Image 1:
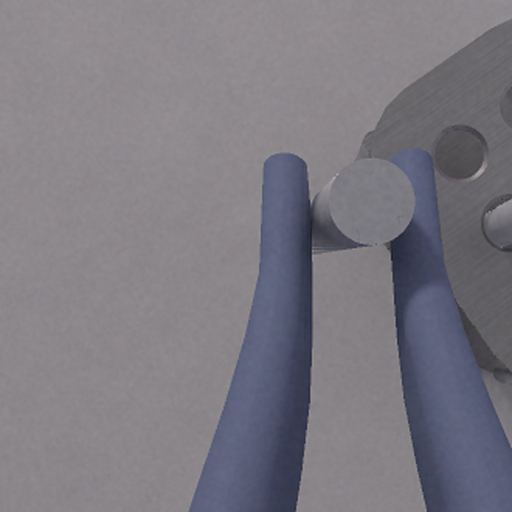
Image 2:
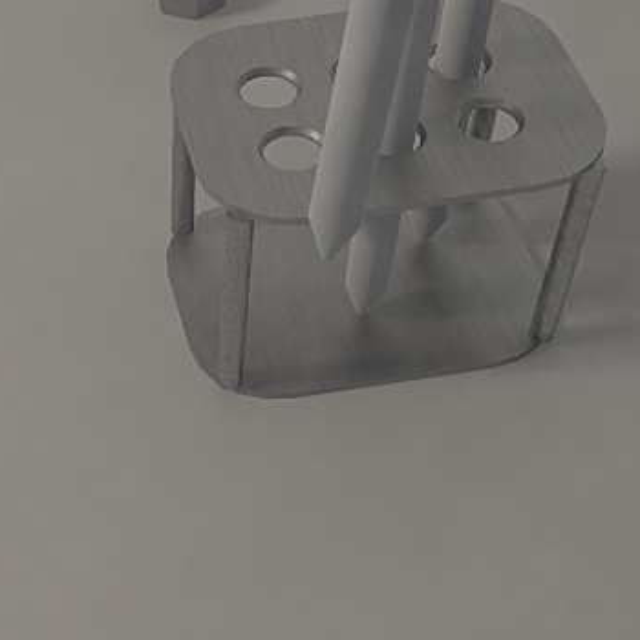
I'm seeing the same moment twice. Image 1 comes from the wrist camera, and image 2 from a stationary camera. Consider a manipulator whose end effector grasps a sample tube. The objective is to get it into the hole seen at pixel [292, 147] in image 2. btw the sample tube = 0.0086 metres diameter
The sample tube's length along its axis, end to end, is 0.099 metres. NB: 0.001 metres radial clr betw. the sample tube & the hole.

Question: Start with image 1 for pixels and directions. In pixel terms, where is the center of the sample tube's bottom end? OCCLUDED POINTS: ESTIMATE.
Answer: [304, 234]
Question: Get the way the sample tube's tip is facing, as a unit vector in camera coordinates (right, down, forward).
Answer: [-0.12, -0.02, 0.99]
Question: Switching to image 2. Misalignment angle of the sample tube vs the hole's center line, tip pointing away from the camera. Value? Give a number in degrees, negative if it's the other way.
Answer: -2
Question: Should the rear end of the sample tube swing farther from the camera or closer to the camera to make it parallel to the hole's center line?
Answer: closer
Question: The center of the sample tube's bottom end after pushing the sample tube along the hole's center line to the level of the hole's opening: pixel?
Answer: [322, 294]
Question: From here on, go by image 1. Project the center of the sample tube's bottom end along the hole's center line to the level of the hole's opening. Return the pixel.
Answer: [304, 237]
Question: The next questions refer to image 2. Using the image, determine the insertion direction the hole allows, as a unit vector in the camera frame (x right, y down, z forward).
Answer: [0.07, 0.60, 0.80]
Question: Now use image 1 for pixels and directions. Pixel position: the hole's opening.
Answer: [460, 153]
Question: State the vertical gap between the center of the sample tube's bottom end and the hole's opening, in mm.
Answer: 8.6
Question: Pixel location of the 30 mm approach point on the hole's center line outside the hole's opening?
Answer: [488, 125]
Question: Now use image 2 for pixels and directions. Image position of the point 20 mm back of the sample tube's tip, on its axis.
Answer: [349, 152]
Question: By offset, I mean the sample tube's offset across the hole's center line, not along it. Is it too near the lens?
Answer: Yes
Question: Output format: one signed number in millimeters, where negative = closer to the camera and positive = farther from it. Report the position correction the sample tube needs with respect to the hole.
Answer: 36.8
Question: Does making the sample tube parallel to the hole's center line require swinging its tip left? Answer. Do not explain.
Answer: no
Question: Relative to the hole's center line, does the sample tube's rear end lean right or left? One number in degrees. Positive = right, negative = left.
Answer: 4
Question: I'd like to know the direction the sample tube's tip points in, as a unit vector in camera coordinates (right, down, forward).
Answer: [-0.01, 0.62, 0.79]
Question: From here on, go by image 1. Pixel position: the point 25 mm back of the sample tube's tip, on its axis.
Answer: [314, 229]
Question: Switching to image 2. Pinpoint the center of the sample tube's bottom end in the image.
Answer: [327, 255]
